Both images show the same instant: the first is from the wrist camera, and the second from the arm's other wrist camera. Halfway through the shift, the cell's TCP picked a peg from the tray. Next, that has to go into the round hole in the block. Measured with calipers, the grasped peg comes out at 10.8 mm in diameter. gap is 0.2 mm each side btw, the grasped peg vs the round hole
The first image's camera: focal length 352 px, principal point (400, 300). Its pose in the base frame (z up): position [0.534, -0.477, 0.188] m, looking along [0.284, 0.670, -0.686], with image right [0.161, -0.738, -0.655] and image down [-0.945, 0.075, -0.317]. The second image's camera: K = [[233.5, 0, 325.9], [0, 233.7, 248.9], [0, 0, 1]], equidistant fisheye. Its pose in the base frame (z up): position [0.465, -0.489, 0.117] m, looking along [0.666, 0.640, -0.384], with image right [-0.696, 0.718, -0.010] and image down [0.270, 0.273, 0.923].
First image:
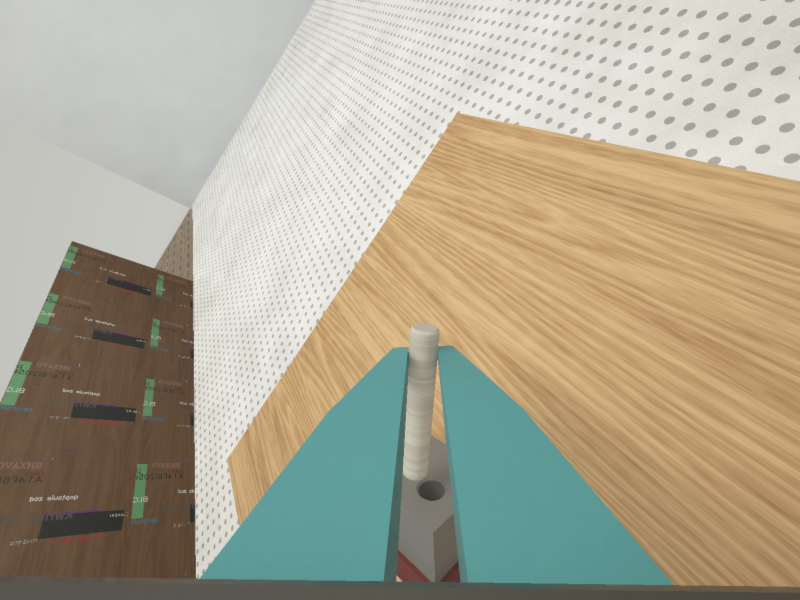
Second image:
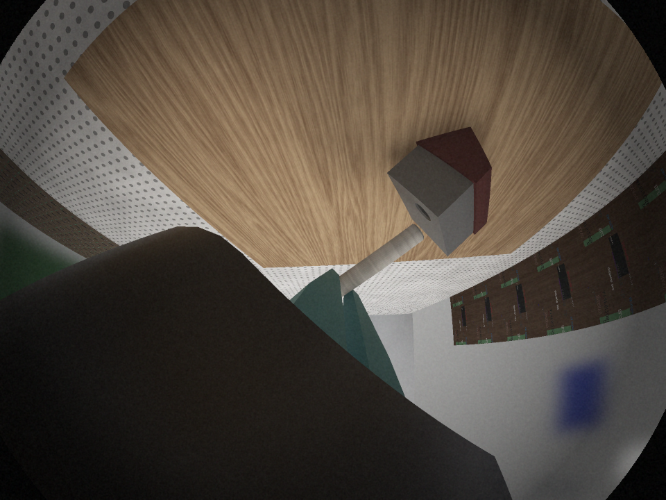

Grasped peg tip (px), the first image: (414, 472)
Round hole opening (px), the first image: (431, 488)
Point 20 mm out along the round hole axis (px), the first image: (430, 448)
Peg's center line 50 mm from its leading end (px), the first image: (422, 364)
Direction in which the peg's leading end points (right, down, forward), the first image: [-0.05, 0.96, 0.29]
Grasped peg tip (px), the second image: (419, 230)
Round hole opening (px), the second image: (422, 211)
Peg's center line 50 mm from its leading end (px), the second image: (346, 282)
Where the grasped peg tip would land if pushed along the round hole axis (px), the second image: (429, 221)
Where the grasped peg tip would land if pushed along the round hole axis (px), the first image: (415, 488)
